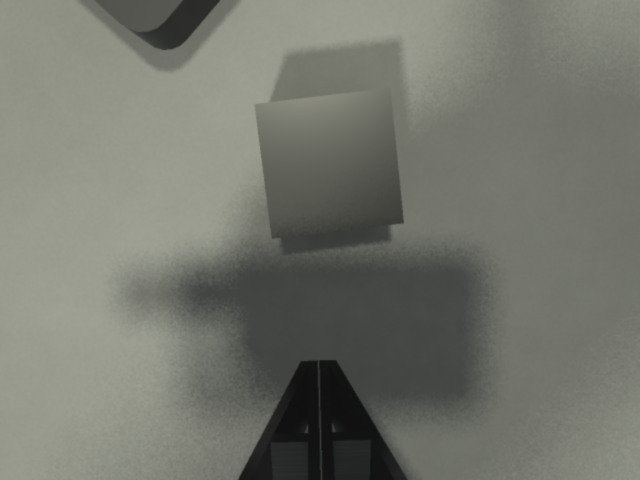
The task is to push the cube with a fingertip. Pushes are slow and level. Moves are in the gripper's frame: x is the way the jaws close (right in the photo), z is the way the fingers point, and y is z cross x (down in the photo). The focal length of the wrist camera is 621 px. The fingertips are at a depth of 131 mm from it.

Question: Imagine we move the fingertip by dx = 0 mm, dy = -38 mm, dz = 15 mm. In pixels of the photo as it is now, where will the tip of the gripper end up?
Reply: (312, 190)

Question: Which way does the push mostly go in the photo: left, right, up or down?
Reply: up

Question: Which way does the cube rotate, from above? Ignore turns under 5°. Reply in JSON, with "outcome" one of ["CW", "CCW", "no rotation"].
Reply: {"outcome": "CW"}

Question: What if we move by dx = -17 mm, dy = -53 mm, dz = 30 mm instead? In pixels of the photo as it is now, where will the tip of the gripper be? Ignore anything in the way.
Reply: (232, 103)

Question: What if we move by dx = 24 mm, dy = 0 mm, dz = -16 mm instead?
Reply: (445, 441)
